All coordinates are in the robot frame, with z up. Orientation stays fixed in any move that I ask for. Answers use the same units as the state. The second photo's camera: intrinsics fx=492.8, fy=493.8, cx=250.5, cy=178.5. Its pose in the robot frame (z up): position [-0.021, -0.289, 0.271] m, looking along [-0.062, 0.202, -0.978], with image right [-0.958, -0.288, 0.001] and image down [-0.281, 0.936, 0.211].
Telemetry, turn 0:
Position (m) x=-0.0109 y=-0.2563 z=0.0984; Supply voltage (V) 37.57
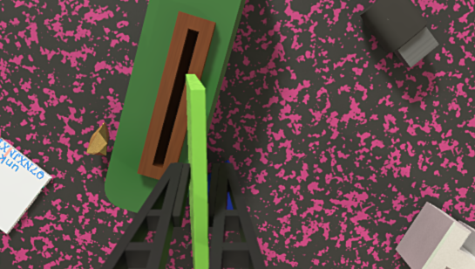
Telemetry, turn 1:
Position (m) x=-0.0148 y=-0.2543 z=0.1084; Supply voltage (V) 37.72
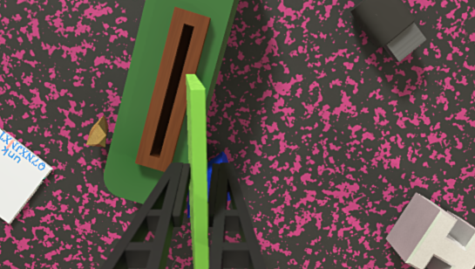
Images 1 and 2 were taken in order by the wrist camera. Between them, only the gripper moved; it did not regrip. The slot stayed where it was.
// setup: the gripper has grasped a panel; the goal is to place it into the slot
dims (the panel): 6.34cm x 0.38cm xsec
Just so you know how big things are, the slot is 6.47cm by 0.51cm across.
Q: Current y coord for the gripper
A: -0.2543 m
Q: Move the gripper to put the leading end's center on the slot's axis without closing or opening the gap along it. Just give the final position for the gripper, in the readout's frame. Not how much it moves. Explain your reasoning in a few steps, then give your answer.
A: Now at x=-0.0148 y=-0.2543 z=0.1084
Move by x=0.0176 y=-0.0188 z=0.0000
x: -0.0148 + 0.0176 = 0.0028
y: -0.2543 - 0.0188 = -0.2731
z: 0.1084 + 0.0000 = 0.1084
Final answer: x=0.0028 y=-0.2731 z=0.1084
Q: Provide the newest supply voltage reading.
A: 37.72 V
